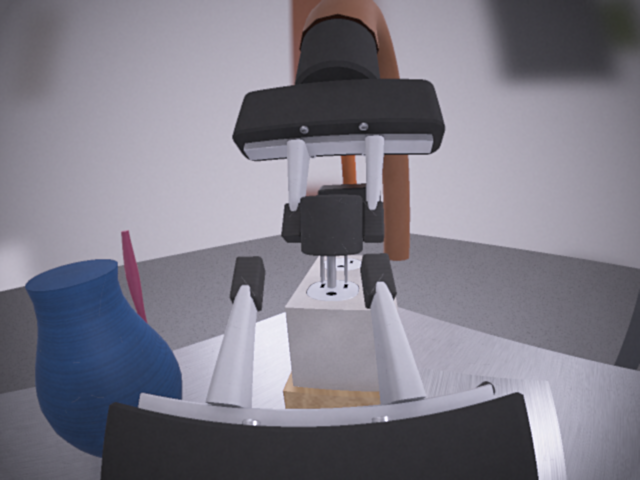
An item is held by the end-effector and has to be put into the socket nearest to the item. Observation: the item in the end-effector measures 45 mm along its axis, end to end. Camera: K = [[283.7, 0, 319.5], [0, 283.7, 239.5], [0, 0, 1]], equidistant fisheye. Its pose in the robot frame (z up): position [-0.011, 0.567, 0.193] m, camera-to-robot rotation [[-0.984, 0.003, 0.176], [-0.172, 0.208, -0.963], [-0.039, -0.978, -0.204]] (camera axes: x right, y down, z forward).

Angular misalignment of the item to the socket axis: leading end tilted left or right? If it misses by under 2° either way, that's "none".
none

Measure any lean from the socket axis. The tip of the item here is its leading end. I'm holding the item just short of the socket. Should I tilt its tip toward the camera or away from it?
Away from the camera.

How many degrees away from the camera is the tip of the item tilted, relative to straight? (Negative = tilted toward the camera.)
-7°

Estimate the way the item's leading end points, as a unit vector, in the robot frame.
[0.00, 0.12, -0.99]

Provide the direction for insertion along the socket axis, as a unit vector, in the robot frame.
[0.00, 0.00, -1.00]

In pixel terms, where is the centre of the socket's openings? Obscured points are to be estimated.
(333, 289)

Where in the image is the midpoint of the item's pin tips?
(333, 284)

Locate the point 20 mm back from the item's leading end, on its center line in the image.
(332, 246)

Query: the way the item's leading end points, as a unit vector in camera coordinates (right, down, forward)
[0.02, 1.00, 0.09]

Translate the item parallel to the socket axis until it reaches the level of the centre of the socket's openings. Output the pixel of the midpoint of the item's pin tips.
(333, 290)

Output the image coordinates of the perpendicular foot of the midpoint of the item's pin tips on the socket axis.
(332, 283)

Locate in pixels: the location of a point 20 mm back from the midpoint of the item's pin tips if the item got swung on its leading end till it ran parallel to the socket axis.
(332, 247)
